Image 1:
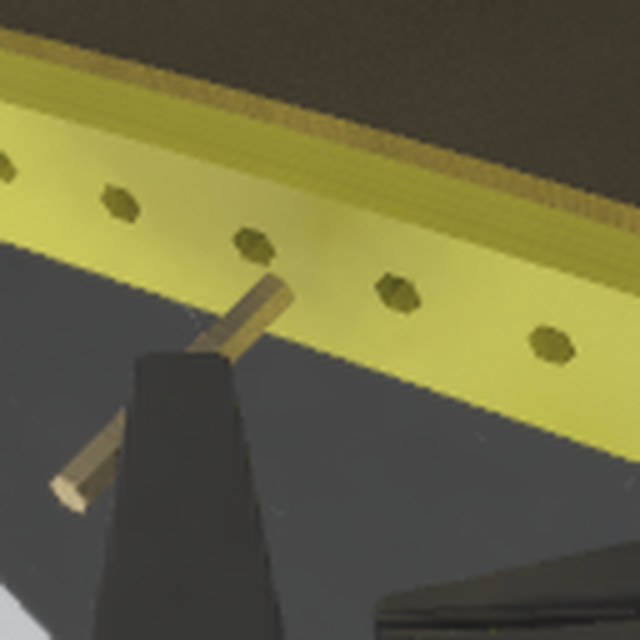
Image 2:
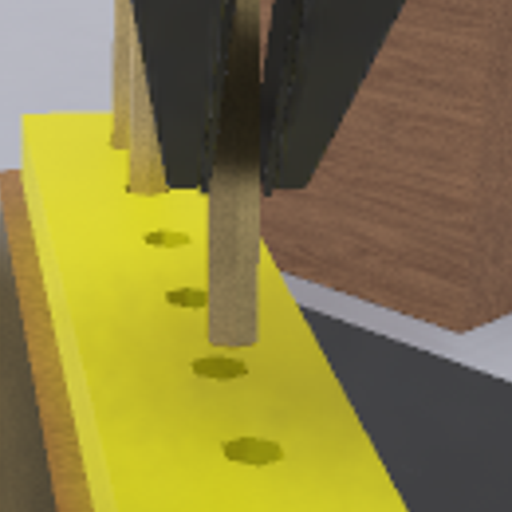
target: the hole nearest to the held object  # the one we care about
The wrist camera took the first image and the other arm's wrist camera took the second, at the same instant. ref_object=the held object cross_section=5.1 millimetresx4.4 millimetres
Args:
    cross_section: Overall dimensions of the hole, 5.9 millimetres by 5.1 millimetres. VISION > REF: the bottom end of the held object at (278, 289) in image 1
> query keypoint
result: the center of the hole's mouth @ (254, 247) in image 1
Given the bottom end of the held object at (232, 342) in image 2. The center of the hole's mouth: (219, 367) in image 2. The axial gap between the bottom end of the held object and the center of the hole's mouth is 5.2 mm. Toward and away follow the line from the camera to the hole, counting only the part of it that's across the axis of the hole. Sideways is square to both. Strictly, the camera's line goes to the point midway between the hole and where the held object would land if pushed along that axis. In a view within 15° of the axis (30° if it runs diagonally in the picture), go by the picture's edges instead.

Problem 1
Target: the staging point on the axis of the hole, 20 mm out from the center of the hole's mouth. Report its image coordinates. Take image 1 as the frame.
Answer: (163, 359)

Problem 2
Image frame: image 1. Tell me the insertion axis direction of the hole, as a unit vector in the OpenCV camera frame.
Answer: [0.50, -0.65, 0.58]

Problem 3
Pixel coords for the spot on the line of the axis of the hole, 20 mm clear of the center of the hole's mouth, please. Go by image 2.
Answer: (228, 170)

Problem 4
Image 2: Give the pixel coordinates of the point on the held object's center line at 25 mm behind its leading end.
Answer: (233, 73)

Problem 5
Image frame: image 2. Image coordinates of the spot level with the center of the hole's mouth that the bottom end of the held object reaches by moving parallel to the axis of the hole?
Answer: (230, 393)

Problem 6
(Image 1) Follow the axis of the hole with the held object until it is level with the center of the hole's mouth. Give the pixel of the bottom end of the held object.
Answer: (299, 261)

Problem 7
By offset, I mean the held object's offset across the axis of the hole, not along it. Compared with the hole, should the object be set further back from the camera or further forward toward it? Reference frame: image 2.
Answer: Further back

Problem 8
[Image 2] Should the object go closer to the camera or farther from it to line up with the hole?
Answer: Farther

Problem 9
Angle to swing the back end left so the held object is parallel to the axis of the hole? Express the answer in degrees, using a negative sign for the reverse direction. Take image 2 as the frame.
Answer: -2

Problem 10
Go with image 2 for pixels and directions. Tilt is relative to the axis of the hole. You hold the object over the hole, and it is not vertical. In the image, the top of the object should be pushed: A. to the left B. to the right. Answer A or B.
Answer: B

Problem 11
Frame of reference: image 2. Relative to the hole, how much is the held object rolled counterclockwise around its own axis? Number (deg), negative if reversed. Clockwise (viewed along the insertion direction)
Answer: -4

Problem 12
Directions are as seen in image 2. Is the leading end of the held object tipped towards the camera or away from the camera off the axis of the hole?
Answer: towards

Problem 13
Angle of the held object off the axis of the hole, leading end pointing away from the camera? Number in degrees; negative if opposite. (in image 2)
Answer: -8
